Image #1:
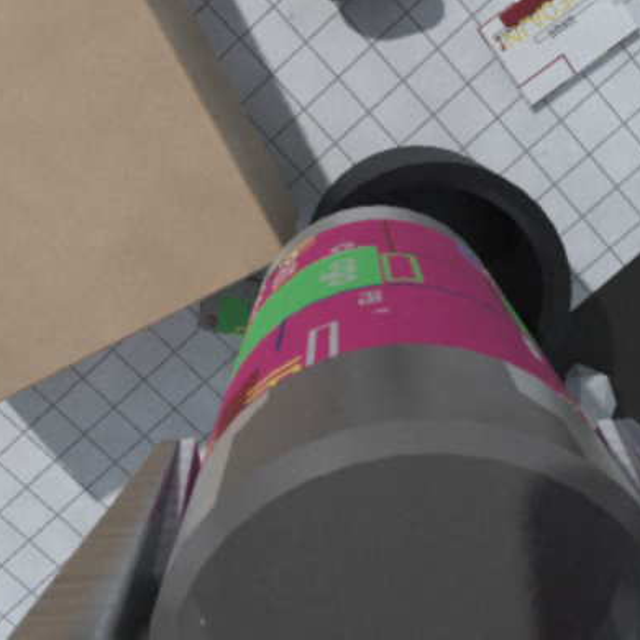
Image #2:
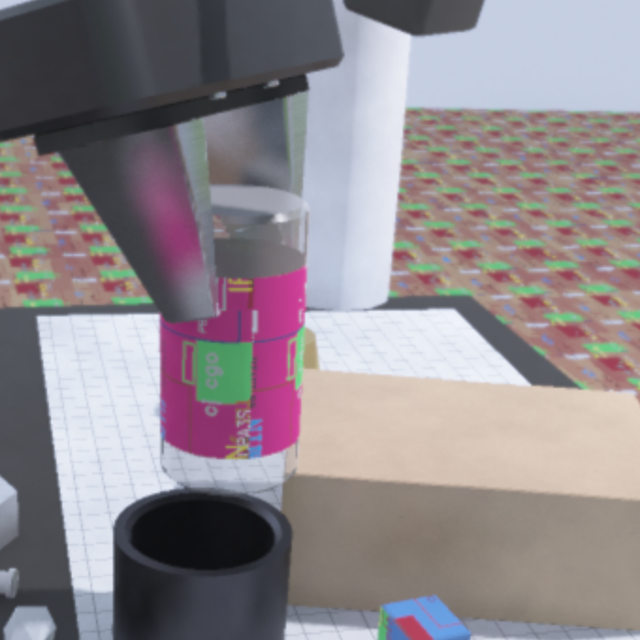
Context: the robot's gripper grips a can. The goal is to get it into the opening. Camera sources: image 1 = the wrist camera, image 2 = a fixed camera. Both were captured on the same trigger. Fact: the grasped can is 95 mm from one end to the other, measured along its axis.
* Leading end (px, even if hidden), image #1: [375, 321]
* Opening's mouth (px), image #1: [435, 299]
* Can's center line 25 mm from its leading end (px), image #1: [382, 369]
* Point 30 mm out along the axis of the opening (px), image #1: [455, 342]
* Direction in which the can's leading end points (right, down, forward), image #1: [-0.02, -0.25, 0.97]
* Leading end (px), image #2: [229, 467]
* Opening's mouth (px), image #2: [203, 529]
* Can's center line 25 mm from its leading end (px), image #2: [230, 401]
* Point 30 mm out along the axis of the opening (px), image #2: [206, 451]
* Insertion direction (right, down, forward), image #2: [-0.07, 0.91, 0.41]
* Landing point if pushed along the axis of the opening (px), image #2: [227, 513]
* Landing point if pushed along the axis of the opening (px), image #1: [371, 297]
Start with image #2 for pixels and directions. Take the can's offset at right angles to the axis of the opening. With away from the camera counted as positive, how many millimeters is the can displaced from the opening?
12.0 mm
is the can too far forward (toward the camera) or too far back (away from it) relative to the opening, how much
too far back, 12.0 mm
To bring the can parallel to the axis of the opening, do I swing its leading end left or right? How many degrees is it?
1.4 degrees left
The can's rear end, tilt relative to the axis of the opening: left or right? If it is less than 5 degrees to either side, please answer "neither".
neither
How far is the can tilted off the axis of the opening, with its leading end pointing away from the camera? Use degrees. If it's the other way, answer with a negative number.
-1.4
